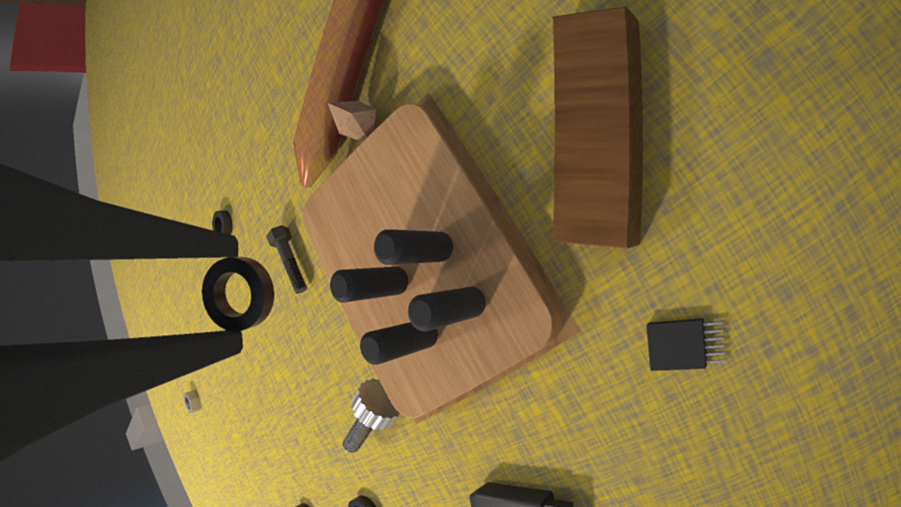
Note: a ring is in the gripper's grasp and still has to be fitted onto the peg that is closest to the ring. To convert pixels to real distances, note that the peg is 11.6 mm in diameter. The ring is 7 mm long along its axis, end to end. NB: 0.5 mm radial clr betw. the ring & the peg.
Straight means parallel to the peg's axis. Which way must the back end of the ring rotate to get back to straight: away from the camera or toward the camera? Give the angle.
Away from the camera, 25°
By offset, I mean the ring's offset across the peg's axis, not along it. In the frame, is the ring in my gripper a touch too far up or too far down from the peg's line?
up
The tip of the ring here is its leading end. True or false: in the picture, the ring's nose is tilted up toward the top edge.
True
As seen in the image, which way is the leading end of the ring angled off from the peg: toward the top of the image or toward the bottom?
top
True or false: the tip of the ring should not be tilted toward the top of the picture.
True
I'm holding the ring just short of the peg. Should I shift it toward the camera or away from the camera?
I should shift it toward the camera.
